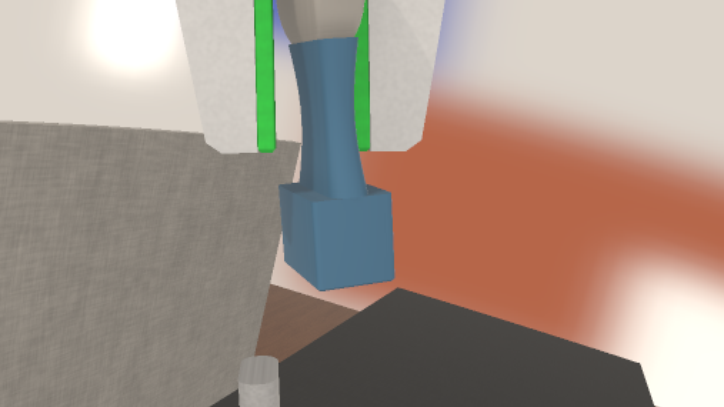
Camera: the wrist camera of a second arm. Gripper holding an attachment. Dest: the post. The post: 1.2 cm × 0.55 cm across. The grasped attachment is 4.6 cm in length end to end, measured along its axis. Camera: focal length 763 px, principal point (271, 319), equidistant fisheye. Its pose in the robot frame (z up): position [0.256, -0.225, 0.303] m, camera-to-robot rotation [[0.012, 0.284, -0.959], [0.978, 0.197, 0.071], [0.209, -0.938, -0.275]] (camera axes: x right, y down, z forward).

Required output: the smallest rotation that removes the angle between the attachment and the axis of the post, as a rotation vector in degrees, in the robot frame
[-2, -2, -1]
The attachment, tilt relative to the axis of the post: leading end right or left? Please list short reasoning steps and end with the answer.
Leading end at (336, 271)
30 mm back along its center line: (322, 55)
If it were straight, that would be at (330, 55)
The difference has a component of 8.5 px left
At about 7.44 px/mm, that's 8.5 / 7.44 = 1.1 mm
Its back end leans asin(1.1 / 30) = 2° that way, so its leading end points right
=> right
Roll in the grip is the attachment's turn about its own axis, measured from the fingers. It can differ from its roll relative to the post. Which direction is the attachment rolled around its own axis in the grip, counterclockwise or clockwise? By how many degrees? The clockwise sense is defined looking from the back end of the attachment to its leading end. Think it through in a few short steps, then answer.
Across its leading end, its midline runs from (299, 276) to (372, 265)
Square in the fingers, that would run from (298, 273) to (375, 268)
So it's rolled about 16° counterclockwise
=> 16° counterclockwise
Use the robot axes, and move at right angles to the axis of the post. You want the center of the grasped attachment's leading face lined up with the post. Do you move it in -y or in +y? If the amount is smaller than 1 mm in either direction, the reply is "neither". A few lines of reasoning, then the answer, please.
Move right ≈ -11.6 mm, along [0.04, 0.97, 0.25]
Move away from the camera ≈ -1.8 mm, along [-1.00, 0.03, 0.01]
y: -11.6 × 0.97 + -1.8 × 0.03 = -11.3 mm
=> -y
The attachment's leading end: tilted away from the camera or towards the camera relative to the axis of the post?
away
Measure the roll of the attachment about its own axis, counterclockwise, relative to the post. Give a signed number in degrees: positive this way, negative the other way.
16
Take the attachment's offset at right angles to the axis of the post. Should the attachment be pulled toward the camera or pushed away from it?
pulled
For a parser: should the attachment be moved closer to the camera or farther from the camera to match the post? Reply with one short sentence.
It should be moved closer to the camera.
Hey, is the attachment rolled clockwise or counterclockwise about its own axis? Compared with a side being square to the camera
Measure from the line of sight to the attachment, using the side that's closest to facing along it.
counterclockwise
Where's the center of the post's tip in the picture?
(258, 369)
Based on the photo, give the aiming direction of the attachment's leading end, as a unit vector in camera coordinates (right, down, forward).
[0.08, 0.94, 0.32]
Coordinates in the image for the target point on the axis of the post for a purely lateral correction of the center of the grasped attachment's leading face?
(254, 276)
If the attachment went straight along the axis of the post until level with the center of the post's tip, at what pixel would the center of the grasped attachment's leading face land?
(338, 362)
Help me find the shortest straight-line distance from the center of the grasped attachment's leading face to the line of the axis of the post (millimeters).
11.7
